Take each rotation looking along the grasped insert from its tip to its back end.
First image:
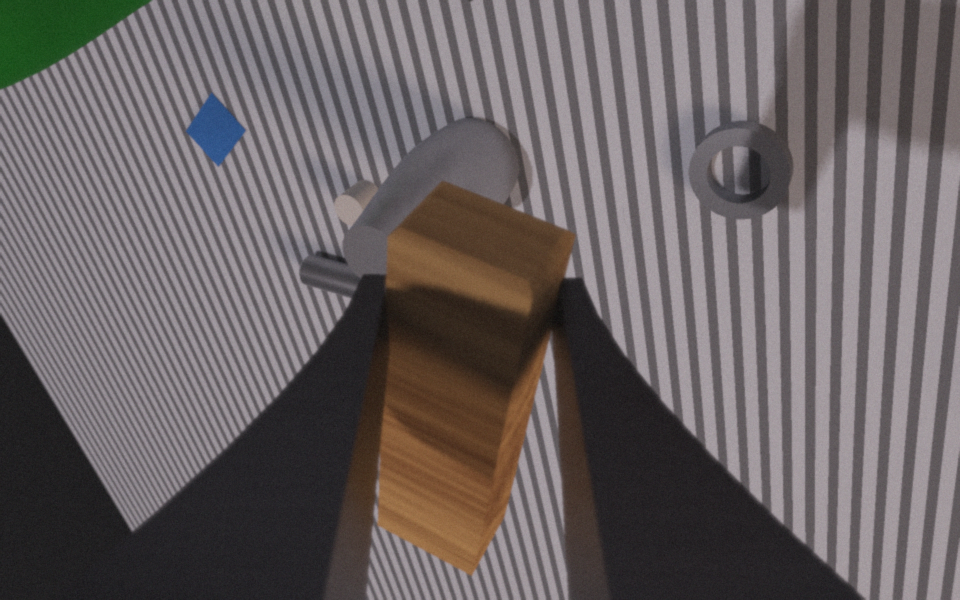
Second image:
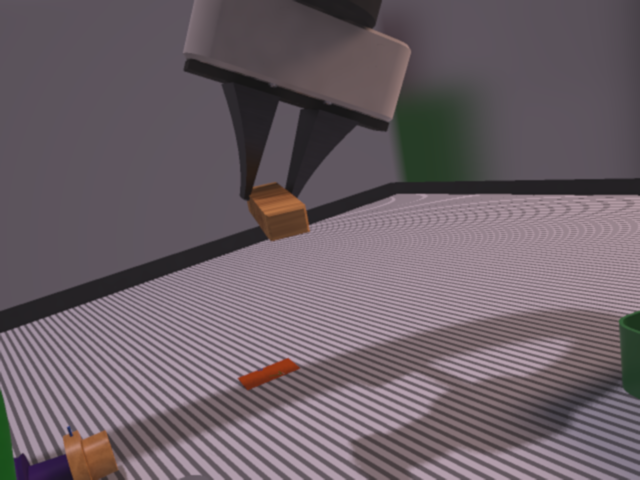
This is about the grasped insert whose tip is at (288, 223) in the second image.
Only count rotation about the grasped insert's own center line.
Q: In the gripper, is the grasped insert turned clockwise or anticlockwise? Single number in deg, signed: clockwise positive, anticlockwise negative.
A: -27
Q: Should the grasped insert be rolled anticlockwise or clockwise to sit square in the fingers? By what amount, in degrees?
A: 27° clockwise
